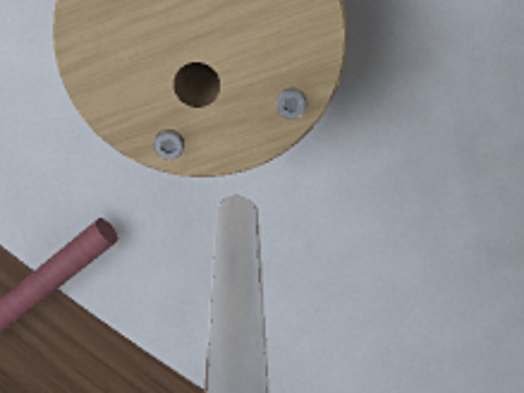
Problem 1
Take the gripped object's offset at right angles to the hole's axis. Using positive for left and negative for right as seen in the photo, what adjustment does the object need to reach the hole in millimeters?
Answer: +11.8 mm
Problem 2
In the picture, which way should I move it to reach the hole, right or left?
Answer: left
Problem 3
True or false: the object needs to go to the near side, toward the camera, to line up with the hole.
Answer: True
